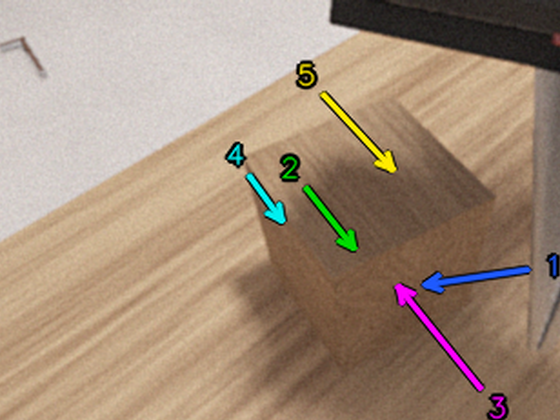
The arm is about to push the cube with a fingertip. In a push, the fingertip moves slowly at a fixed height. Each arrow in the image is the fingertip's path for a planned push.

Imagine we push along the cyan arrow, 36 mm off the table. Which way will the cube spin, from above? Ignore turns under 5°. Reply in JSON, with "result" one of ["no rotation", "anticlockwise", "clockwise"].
{"result": "anticlockwise"}
